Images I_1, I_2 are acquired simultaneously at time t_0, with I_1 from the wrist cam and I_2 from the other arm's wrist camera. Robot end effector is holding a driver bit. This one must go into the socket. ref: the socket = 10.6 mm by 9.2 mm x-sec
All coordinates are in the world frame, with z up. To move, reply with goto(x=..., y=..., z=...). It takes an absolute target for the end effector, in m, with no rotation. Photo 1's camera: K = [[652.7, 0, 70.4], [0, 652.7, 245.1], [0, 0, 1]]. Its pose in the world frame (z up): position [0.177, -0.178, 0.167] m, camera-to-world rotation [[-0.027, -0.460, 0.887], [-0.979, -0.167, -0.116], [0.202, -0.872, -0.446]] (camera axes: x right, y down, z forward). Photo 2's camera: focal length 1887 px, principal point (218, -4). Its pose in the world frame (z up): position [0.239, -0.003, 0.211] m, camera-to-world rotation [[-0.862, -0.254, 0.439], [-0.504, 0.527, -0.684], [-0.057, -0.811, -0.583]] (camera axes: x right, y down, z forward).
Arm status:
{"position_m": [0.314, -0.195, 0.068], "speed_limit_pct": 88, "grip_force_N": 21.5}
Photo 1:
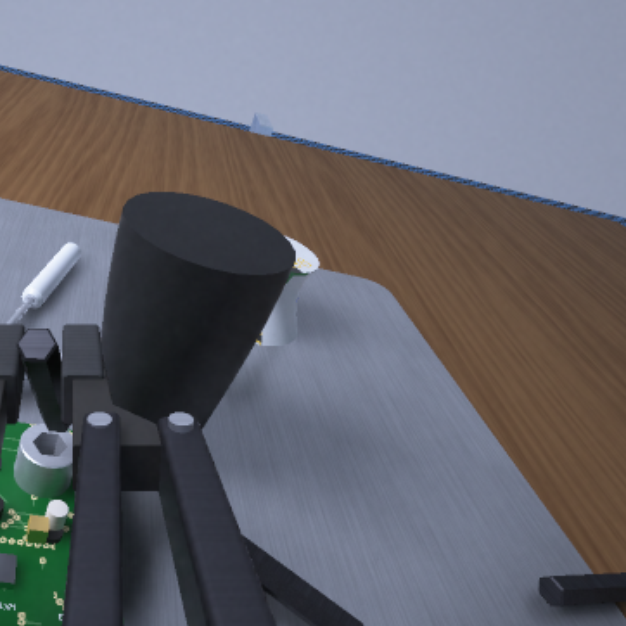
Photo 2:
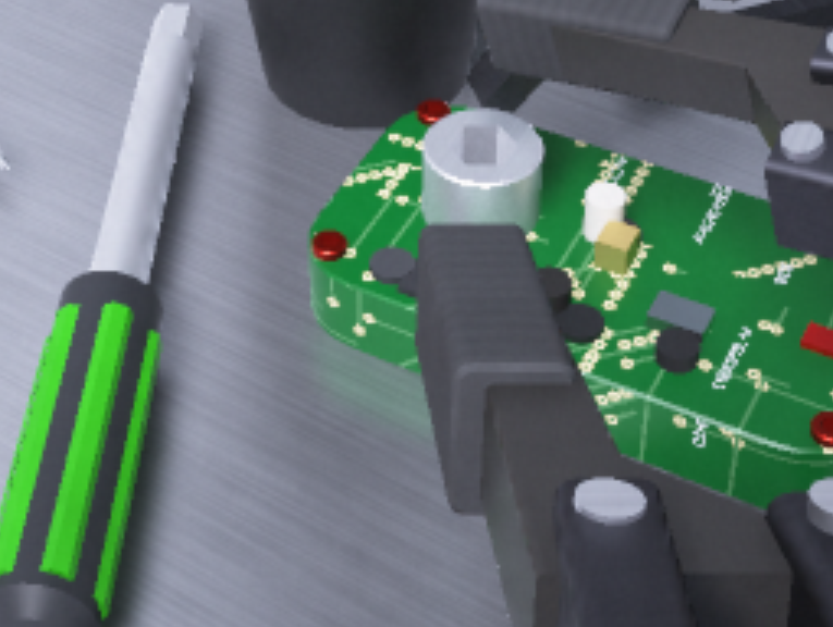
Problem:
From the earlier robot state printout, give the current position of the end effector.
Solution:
[0.314, -0.195, 0.068]
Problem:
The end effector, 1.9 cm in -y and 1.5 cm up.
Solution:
goto(x=0.314, y=-0.214, z=0.083)
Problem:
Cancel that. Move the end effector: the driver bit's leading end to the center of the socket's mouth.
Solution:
goto(x=0.316, y=-0.195, z=0.056)
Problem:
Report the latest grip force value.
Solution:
21.5 N
